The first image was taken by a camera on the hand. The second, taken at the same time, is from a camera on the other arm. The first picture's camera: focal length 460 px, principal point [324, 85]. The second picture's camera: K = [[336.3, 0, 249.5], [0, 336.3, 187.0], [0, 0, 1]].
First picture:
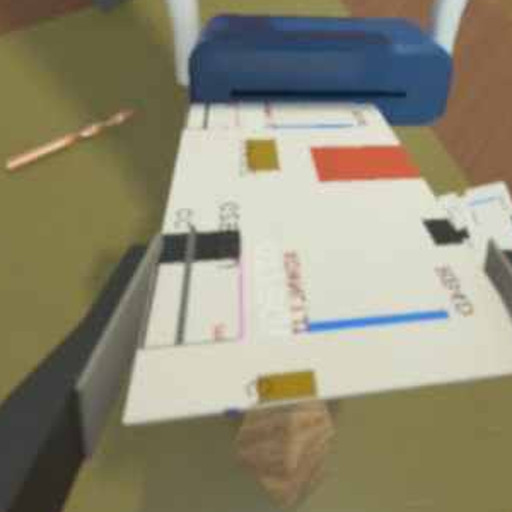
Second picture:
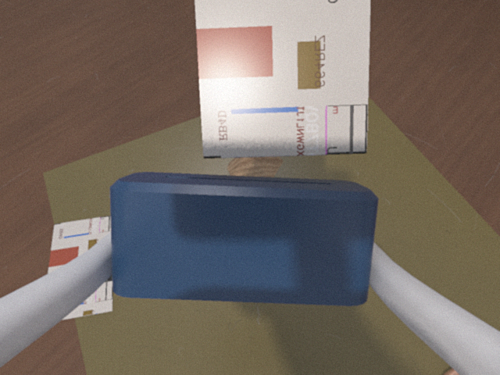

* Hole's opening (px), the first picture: [320, 94]
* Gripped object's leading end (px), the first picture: [284, 104]
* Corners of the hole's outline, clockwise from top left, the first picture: [230, 89], [407, 91], [406, 98], [230, 97]
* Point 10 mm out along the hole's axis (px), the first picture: [323, 107]
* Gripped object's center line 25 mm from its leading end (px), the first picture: [294, 147]
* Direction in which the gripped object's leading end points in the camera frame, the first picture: [-0.18, -0.39, 0.91]
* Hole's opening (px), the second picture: [248, 180]
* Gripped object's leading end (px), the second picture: [284, 156]
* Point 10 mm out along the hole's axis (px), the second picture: [250, 150]
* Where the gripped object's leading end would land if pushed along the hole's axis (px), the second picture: [283, 181]
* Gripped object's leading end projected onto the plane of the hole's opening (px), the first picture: [283, 92]
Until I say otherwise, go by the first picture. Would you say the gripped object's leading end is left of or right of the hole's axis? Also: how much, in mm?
11.3 mm left
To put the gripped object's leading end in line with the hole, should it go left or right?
Right
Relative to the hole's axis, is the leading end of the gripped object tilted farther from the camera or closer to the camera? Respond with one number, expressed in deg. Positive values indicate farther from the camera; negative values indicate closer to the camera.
-1
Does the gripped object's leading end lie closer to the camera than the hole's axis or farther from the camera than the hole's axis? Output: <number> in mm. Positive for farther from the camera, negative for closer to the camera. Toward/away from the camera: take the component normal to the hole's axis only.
-2.3
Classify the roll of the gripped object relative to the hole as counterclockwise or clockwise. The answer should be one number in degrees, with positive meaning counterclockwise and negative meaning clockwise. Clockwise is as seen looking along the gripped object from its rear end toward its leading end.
-2
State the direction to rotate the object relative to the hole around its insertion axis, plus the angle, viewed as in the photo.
counterclockwise, 2°
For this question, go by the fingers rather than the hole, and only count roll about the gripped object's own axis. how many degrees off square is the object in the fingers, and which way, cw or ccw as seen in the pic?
2° cw
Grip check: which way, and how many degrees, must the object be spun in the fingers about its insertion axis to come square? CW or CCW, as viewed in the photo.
CCW 2°
